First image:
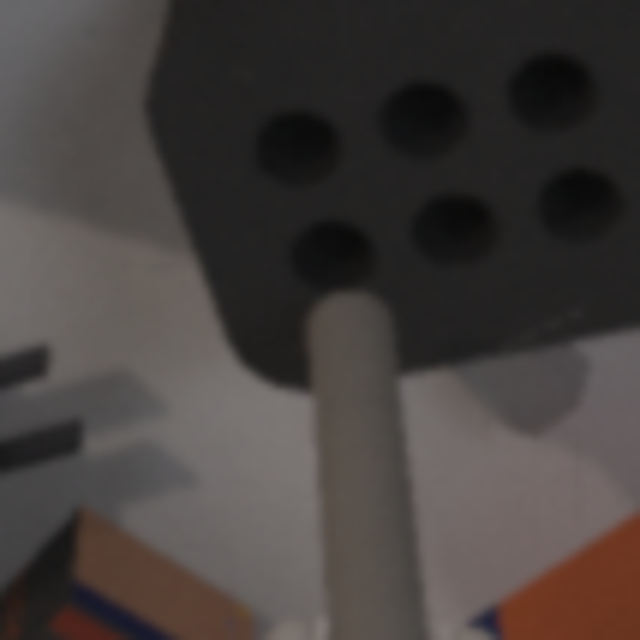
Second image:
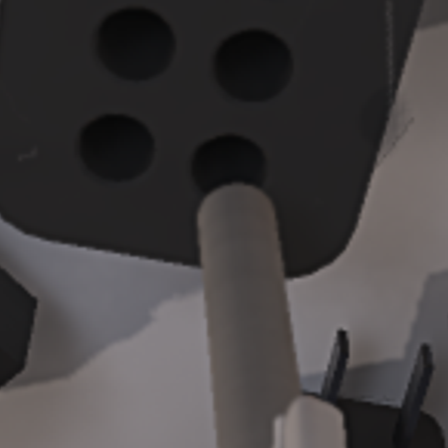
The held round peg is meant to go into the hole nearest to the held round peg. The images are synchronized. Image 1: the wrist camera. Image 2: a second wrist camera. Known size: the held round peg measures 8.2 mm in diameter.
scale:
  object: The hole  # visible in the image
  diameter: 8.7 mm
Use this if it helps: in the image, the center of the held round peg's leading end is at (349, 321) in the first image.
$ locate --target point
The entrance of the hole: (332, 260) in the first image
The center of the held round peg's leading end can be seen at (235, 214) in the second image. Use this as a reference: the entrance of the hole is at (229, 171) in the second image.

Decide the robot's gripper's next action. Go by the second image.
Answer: Swing the held round peg's tail end 4.7 degrees left and 2.6 degrees to the far side, pivoting on its tip. Shift the held round peg 0.9 mm left and 1.8 mm to the far side. Then guide it straight in.
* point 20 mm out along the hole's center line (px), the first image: (326, 367)
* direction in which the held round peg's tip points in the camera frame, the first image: [-0.01, -0.72, 0.69]
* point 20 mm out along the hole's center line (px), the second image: (224, 271)
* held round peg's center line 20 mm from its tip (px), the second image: (247, 317)
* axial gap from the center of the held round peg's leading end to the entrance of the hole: 11.6 mm
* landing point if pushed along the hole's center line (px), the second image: (238, 157)
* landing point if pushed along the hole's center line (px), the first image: (351, 261)
